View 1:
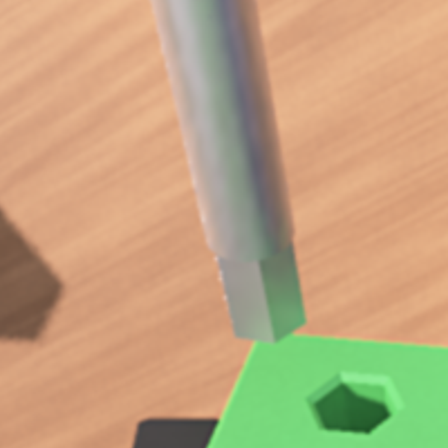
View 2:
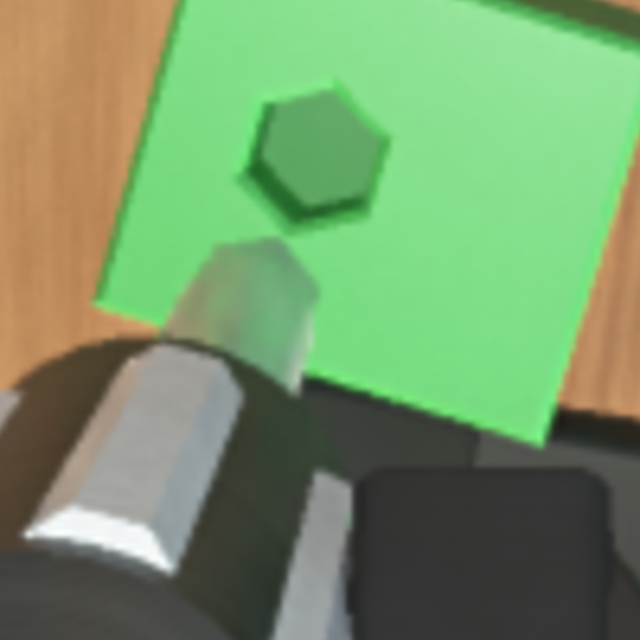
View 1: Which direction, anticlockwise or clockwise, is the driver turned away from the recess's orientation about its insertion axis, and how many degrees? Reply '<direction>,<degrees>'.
clockwise,5
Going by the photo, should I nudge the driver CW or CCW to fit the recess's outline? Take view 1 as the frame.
Nudge it 5° CCW.
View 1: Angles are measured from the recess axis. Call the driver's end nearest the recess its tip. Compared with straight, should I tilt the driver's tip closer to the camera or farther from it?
Closer to the camera.
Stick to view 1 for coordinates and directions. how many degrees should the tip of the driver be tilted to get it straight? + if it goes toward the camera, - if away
+3°
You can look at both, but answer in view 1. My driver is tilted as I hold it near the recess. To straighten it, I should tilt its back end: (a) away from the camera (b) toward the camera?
a
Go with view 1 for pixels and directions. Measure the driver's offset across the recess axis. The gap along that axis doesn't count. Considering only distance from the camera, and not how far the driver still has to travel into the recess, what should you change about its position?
Move it closer to the camera
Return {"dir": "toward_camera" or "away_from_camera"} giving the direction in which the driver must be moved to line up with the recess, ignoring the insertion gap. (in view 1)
{"dir": "toward_camera"}
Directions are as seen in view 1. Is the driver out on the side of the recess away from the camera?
Yes
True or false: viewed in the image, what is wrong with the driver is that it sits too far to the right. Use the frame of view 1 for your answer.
False
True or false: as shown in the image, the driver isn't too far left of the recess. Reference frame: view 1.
False
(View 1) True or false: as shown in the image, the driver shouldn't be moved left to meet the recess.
True
